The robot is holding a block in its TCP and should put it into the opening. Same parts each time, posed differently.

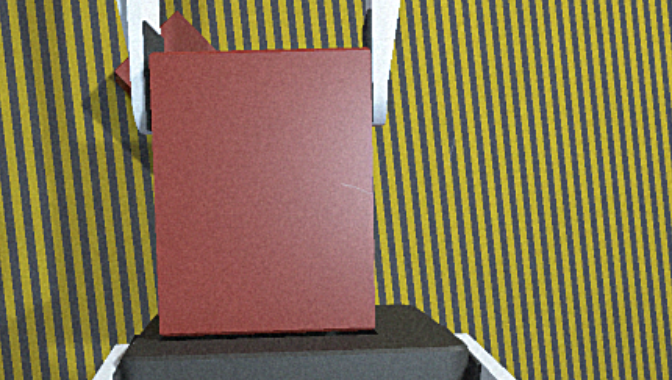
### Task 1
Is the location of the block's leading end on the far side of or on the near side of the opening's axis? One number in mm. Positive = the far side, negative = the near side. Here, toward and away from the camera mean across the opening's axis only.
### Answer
-0.2
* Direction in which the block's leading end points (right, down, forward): [0.03, 1.00, 0.06]

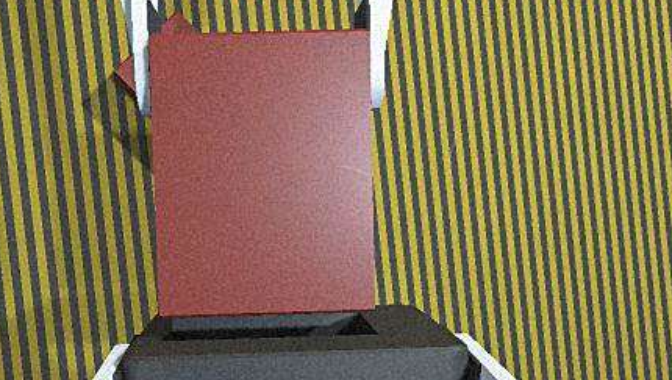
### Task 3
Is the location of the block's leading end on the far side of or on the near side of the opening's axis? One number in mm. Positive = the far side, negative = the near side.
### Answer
0.0
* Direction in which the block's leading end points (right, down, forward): [0.03, 1.00, 0.06]

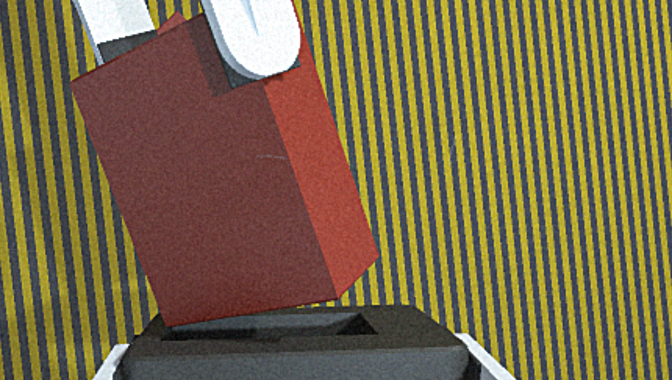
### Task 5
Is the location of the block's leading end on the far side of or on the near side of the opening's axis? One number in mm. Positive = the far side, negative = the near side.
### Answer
-2.4
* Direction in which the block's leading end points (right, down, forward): [0.34, 0.93, 0.16]

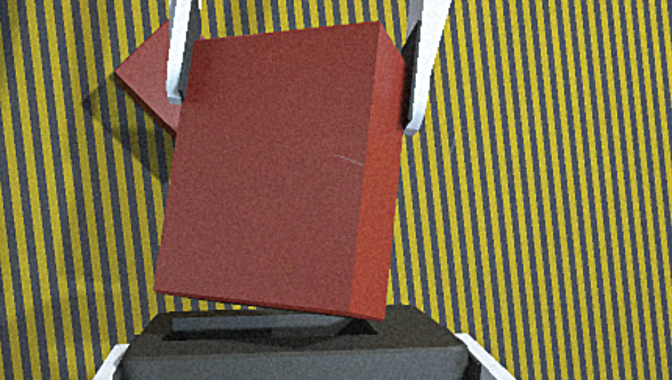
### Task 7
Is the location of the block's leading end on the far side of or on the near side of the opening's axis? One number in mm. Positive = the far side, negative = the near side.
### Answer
-7.5
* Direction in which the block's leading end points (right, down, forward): [-0.13, 0.98, -0.14]

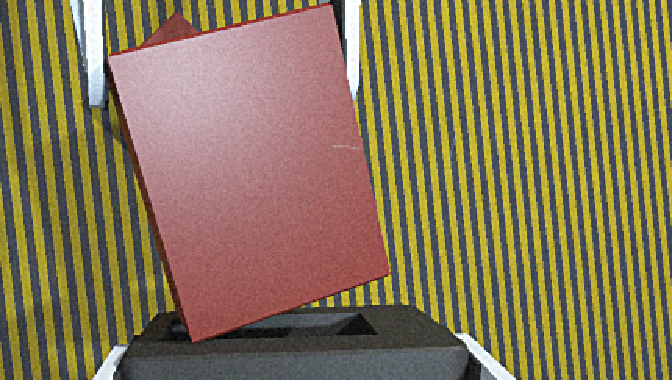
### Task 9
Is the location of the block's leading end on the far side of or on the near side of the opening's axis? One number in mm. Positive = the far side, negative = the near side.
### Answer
0.1
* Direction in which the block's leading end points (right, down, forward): [0.25, 0.95, 0.21]

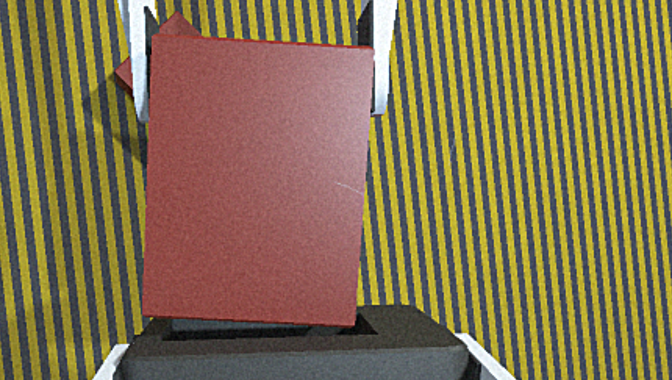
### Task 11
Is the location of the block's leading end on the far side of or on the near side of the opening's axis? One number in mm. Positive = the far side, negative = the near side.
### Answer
2.0
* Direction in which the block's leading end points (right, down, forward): [-0.06, 0.99, 0.11]

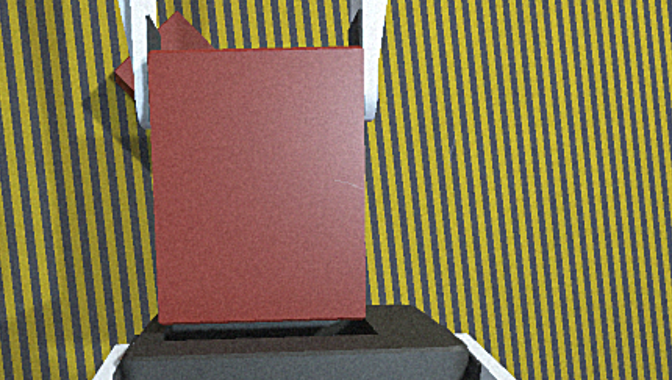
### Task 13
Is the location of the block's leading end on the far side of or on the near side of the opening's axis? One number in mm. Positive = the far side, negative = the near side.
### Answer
6.5
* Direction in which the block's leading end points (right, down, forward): [0.02, 0.99, 0.11]

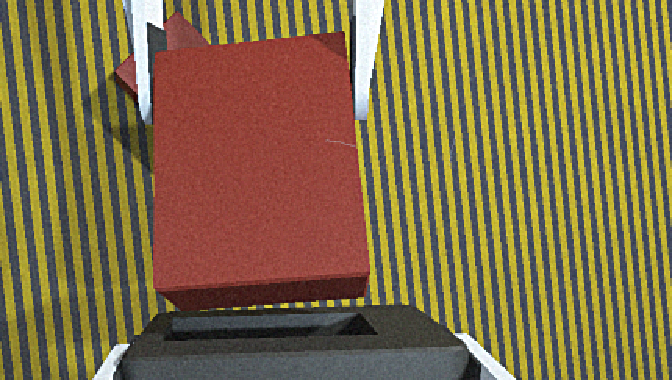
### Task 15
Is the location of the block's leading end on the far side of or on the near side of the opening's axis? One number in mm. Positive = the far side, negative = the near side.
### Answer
-3.1
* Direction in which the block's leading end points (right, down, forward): [0.05, 0.95, -0.32]
